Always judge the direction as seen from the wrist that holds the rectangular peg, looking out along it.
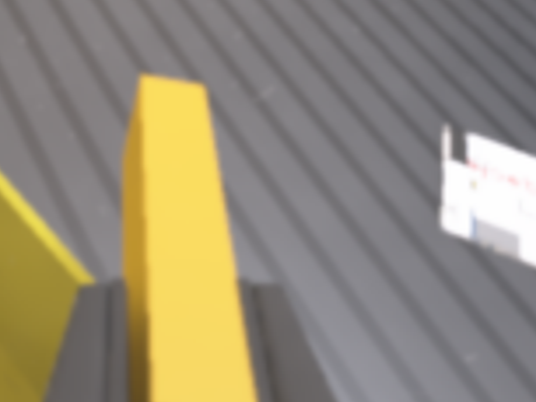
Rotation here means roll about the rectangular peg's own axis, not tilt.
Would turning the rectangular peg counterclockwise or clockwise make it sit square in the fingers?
Counterclockwise

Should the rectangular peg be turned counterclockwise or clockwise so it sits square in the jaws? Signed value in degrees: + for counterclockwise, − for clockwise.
11
